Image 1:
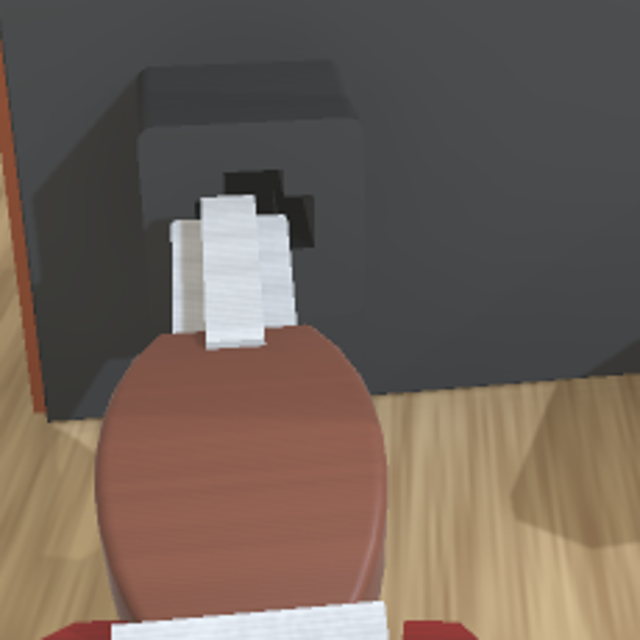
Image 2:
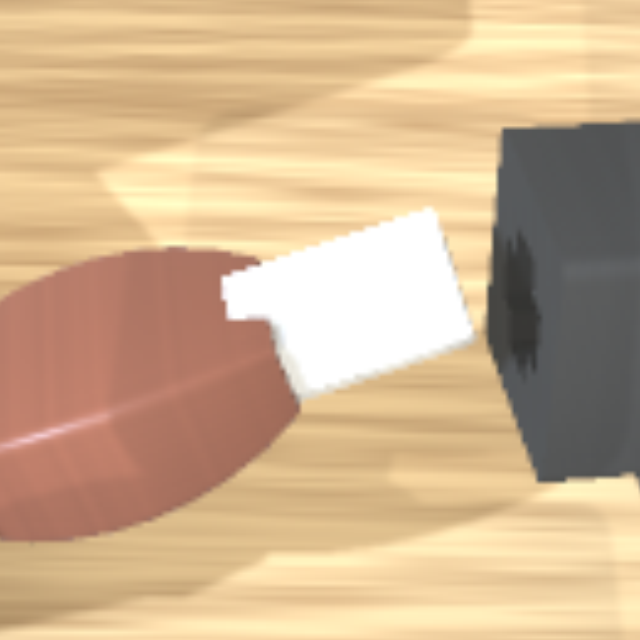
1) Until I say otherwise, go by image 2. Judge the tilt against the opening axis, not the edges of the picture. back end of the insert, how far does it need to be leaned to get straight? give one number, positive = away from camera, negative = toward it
-13°
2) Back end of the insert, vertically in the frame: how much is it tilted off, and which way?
14°, down
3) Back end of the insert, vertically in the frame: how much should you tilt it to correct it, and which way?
14°, up
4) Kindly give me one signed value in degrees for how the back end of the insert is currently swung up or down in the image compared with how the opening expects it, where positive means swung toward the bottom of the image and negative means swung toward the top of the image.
+14°
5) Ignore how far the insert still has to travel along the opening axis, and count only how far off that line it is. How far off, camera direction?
1.4 mm too far from the camera.
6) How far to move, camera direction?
1.4 mm toward the camera.
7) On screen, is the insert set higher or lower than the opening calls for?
higher
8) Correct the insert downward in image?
Yes
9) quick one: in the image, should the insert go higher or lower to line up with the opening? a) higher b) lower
b
